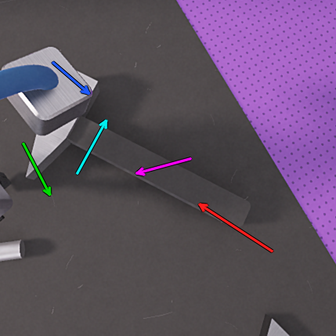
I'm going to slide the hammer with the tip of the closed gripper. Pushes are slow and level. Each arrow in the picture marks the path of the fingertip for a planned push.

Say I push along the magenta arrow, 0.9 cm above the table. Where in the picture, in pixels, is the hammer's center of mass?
[73, 123]

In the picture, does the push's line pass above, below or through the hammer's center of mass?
Below it

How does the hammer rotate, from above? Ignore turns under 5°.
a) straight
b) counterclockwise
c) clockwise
c
